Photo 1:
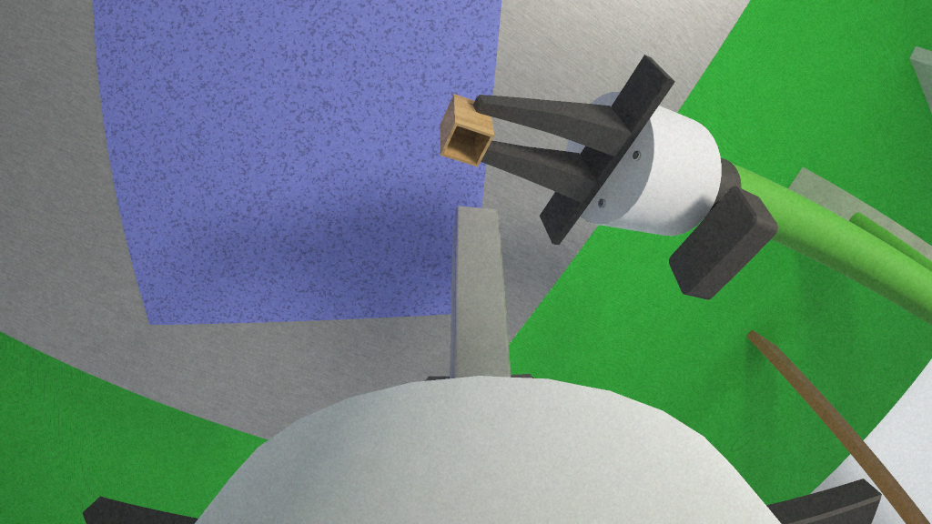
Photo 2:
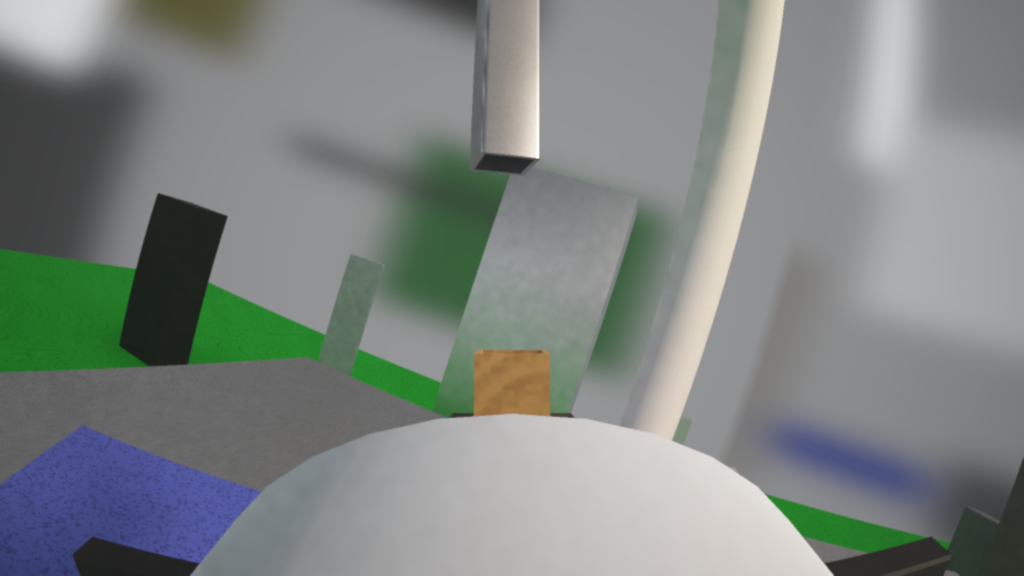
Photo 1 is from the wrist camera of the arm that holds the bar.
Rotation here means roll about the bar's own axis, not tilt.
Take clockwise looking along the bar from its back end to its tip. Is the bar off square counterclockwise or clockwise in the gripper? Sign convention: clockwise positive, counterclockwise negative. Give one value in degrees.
8

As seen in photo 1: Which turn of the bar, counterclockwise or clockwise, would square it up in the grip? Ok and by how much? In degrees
counterclockwise, 8 degrees
